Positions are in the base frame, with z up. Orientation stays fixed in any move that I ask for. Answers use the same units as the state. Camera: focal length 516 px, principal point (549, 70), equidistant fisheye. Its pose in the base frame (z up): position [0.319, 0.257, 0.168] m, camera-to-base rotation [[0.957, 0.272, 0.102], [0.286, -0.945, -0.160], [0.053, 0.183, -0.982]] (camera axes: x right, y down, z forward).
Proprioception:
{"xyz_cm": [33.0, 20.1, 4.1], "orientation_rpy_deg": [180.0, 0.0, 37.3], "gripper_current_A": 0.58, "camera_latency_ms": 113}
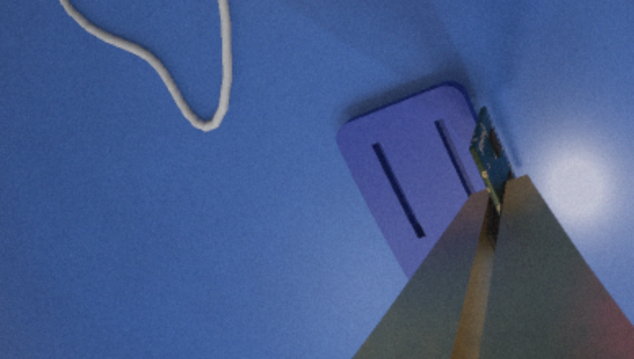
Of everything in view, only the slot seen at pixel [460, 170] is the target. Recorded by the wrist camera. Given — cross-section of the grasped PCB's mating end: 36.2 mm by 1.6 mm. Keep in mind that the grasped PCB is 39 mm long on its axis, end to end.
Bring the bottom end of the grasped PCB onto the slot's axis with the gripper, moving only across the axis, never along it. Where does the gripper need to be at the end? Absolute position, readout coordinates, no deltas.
[31.7, 19.0, 4.1]
